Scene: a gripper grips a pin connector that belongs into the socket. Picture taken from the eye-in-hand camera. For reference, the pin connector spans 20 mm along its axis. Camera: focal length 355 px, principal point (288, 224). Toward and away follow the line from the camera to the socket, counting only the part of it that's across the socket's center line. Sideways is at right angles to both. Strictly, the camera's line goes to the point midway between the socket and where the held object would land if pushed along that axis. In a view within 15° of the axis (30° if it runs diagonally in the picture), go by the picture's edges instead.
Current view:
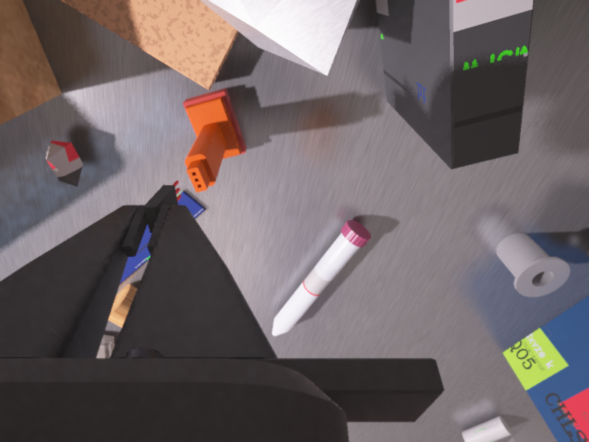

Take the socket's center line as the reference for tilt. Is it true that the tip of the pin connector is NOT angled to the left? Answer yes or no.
yes

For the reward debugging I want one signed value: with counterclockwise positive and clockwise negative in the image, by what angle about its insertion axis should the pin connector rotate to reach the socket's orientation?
14°

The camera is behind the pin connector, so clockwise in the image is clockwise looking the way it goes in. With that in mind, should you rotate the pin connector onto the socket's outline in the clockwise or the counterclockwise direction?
Rotate it in the counterclockwise direction.

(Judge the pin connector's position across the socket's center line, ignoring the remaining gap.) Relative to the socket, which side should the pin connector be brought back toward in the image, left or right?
Right

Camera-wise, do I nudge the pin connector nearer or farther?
farther

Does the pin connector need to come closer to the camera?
No.

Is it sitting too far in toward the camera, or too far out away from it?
Too far in toward the camera
